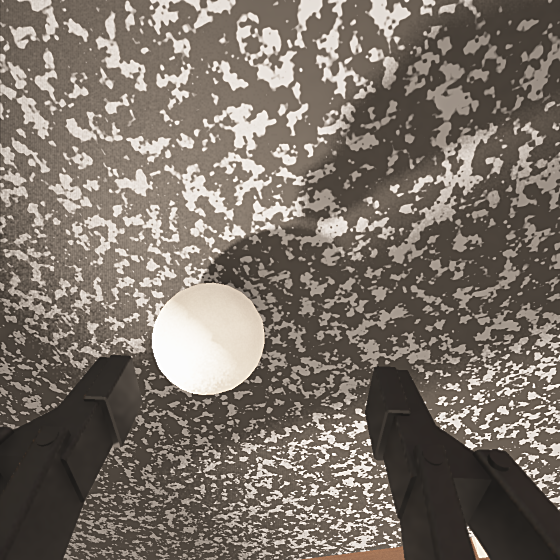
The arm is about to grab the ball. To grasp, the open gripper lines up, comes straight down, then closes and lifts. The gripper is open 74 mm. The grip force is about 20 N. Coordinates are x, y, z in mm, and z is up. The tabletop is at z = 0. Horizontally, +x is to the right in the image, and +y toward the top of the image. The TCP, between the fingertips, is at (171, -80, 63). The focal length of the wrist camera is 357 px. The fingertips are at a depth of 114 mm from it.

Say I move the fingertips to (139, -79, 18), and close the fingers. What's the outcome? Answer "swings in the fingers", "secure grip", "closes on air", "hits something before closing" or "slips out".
secure grip

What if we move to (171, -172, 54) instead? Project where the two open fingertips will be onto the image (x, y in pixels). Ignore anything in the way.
(183, 507) and (341, 515)

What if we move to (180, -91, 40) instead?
(187, 358) and (377, 366)

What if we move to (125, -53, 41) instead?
(13, 270) and (230, 278)

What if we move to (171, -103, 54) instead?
(158, 407) and (357, 416)
